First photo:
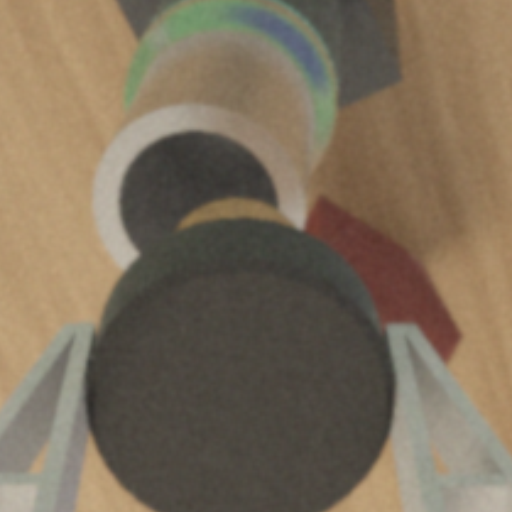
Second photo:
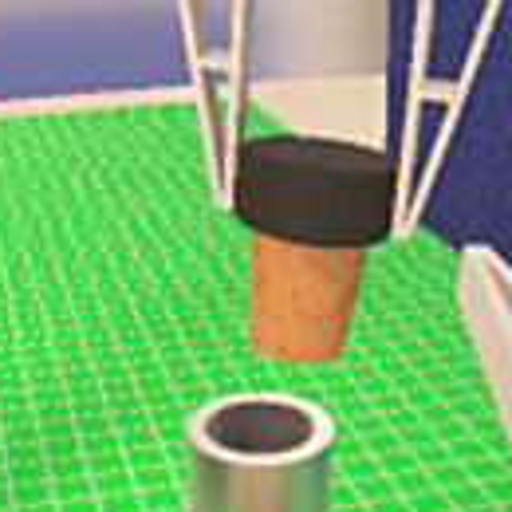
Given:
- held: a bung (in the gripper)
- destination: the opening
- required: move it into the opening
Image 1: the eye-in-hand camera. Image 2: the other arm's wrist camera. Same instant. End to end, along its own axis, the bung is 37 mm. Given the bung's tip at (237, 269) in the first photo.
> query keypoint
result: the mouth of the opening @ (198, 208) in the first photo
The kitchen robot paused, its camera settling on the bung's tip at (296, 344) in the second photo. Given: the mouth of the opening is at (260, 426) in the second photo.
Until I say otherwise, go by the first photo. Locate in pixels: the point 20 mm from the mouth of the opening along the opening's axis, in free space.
(179, 272)

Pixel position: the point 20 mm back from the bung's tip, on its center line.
(239, 337)

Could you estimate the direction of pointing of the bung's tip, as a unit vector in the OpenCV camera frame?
[-0.03, -0.45, 0.89]

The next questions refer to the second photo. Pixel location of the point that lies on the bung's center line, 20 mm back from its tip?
(310, 241)

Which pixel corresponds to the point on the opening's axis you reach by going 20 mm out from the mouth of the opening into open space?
(260, 333)

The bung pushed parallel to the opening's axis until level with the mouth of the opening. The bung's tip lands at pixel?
(294, 431)

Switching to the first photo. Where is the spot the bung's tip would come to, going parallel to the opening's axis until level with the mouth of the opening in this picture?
(249, 210)

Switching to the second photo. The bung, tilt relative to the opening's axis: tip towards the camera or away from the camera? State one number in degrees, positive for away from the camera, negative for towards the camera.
-3

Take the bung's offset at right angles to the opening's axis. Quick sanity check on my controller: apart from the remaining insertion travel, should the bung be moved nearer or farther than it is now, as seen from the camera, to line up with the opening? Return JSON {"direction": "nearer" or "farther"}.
{"direction": "farther"}

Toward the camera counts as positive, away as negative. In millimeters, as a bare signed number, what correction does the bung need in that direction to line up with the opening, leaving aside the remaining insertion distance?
-2

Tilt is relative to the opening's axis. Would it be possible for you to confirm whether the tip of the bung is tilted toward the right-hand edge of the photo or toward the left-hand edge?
It is tilted toward the left-hand edge.

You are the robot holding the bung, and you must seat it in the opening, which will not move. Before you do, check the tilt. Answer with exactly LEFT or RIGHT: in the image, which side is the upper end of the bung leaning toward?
RIGHT
